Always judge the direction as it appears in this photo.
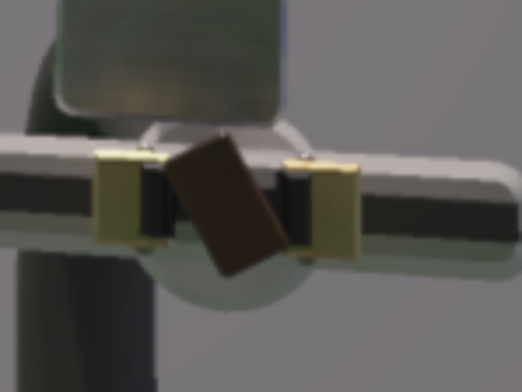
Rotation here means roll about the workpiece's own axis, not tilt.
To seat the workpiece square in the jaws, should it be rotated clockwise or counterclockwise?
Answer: clockwise

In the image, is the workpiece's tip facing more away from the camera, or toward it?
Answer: toward

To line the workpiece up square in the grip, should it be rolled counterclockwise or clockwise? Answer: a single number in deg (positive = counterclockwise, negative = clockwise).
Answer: -29
